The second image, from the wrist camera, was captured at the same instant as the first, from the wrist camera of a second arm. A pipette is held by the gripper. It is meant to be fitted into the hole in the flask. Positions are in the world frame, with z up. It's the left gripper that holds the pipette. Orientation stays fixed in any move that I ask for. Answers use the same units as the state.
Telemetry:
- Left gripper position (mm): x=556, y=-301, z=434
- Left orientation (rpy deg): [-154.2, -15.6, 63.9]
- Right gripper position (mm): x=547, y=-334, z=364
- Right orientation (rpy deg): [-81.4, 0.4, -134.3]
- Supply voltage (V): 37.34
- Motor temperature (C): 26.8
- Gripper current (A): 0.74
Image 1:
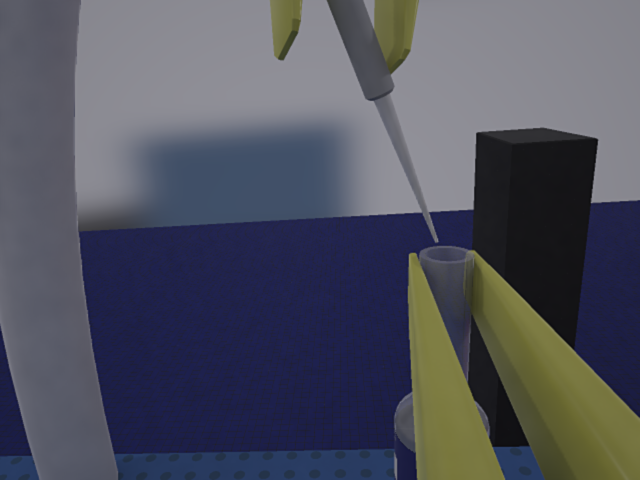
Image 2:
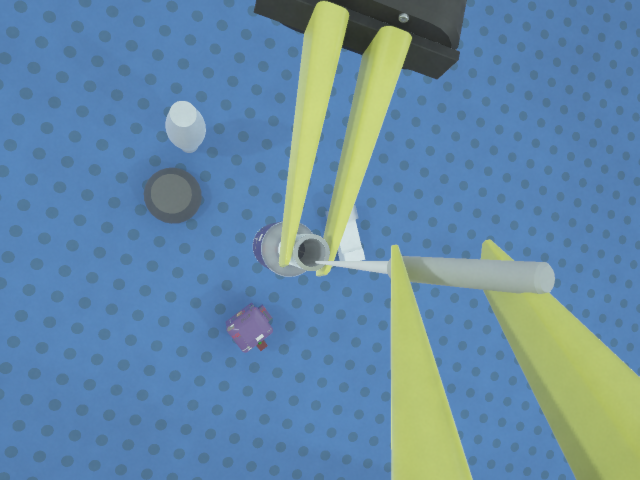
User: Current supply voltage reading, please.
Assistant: 37.34 V
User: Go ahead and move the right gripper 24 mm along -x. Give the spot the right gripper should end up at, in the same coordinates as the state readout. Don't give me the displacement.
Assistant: x=523, y=-334, z=364
